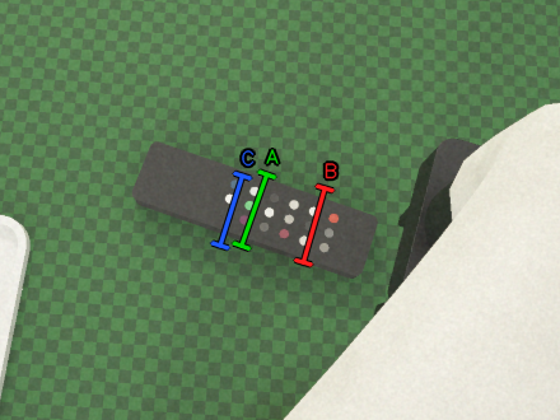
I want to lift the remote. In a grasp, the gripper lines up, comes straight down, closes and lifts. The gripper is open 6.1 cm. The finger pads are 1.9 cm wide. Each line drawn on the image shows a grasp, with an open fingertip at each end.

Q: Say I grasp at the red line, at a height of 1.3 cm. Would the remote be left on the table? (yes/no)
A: no
